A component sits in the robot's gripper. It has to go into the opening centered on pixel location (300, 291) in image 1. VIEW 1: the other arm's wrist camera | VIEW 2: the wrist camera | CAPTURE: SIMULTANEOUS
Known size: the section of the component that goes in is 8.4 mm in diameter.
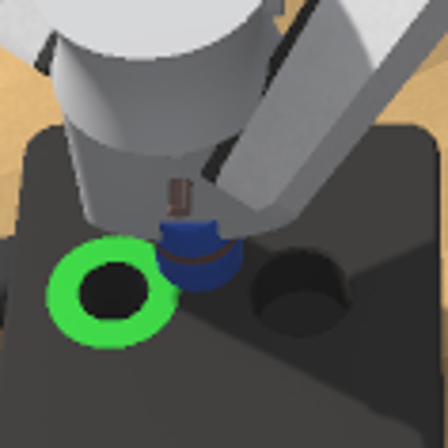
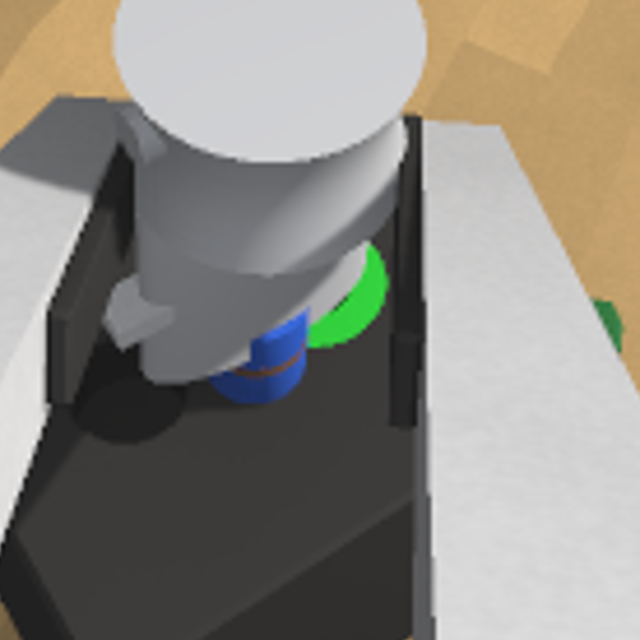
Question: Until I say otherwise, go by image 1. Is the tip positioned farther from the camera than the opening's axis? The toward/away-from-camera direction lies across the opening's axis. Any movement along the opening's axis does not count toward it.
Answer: yes

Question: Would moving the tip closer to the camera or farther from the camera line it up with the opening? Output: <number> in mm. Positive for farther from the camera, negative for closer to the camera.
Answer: -4.8

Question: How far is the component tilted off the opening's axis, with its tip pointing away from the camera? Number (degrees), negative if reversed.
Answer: -1

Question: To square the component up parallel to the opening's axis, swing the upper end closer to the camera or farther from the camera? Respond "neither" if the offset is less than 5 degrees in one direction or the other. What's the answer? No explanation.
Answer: neither

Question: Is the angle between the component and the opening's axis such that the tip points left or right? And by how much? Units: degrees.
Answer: right, 1 degree

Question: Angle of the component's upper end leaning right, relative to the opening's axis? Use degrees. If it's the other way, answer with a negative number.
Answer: -1
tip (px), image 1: [200, 257]
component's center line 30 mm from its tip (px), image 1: [167, 56]
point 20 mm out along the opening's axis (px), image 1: [292, 167]
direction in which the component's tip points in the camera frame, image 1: [0.03, 0.62, 0.79]
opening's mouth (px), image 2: [128, 385]
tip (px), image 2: [254, 359]
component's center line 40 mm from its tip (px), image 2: [270, 50]
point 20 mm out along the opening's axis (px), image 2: [111, 249]
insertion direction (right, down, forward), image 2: [-0.06, 0.70, 0.71]
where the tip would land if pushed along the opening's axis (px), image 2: [254, 361]
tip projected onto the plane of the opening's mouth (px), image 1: [200, 258]

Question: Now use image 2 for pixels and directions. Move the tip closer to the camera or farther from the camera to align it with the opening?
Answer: closer

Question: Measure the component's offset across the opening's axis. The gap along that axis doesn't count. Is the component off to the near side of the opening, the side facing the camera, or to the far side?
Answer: far
